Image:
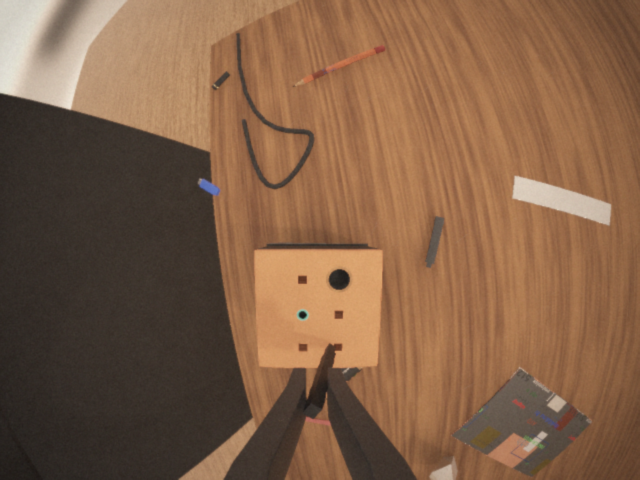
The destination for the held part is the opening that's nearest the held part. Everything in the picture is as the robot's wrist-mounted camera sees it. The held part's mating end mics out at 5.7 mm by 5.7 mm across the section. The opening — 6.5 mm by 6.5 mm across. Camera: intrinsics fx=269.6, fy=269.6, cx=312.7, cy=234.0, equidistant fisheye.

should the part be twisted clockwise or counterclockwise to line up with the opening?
counterclockwise
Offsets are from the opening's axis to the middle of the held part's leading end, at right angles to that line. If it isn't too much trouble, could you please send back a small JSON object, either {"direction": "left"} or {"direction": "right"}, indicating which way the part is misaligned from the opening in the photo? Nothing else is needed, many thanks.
{"direction": "left"}
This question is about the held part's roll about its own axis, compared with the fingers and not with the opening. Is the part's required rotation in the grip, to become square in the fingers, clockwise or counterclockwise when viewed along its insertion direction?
Counterclockwise
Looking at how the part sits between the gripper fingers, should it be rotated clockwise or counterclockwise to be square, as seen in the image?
Counterclockwise
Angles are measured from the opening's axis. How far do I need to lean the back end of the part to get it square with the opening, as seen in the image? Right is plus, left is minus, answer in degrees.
10°
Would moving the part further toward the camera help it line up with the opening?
No
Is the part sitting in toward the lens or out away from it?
in
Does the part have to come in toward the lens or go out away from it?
out
